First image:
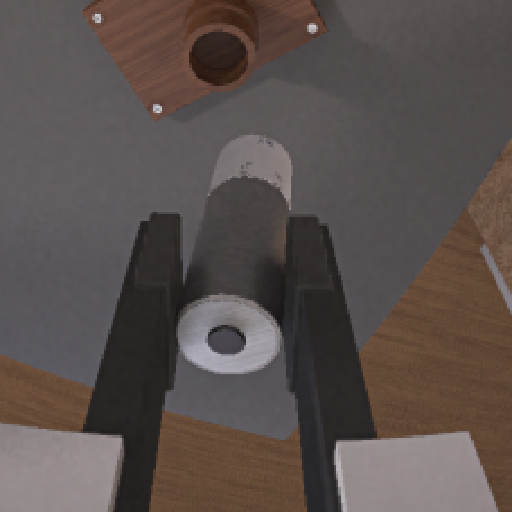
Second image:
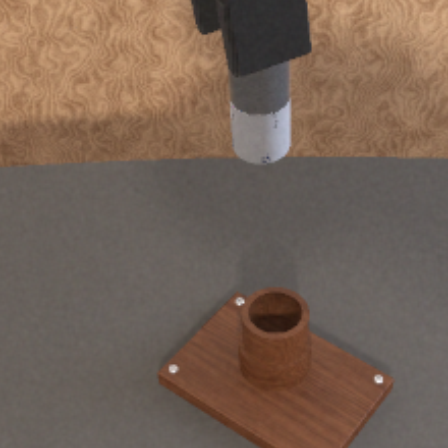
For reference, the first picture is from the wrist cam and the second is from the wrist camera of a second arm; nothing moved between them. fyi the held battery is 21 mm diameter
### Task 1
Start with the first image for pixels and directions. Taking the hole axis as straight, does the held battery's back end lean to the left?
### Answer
yes
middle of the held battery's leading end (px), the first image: [254, 168]
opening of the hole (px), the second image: [275, 312]
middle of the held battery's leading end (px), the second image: [261, 144]
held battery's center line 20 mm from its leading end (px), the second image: [259, 103]
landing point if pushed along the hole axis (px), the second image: [263, 294]
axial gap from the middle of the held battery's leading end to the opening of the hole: 83.2 mm
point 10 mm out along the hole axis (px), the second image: [275, 297]
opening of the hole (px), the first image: [218, 58]
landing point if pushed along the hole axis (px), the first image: [248, 57]
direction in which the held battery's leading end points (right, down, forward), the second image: [0.05, 0.51, 0.86]
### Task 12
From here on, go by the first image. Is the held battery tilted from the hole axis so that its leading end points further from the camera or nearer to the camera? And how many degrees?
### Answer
3° further
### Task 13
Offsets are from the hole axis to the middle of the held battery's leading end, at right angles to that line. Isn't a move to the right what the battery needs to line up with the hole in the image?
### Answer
No
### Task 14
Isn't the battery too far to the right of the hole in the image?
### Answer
Yes
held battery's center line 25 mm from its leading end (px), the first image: [246, 215]
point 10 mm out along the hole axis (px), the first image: [218, 68]
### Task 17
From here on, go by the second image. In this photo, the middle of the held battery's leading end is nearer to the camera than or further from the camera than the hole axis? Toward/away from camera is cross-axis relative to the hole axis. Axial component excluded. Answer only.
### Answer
further
